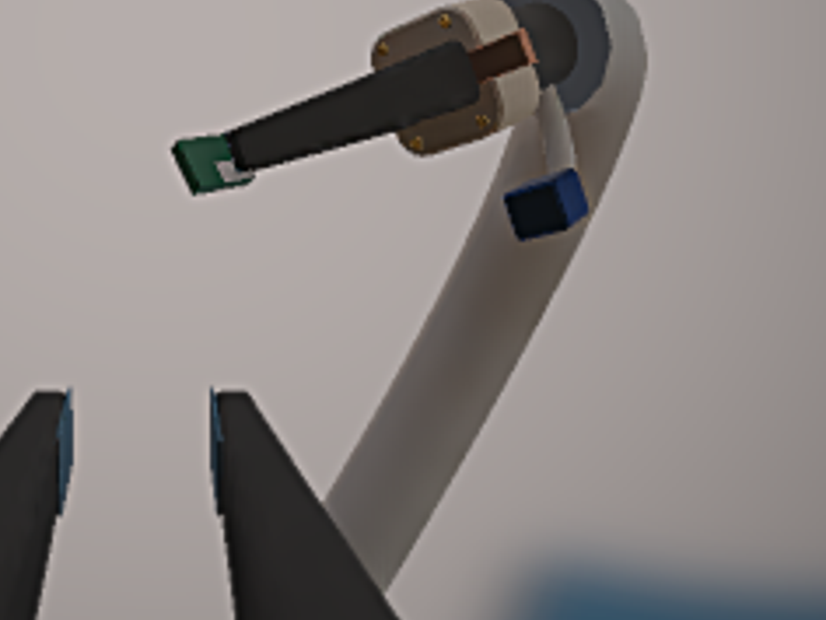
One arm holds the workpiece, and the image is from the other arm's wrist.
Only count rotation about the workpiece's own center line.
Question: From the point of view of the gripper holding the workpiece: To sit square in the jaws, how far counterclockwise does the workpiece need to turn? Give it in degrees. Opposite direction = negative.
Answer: 20

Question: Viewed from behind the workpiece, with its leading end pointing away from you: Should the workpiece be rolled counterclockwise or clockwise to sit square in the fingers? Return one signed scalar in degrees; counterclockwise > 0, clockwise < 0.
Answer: 20

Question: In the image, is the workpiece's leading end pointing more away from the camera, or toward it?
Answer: toward
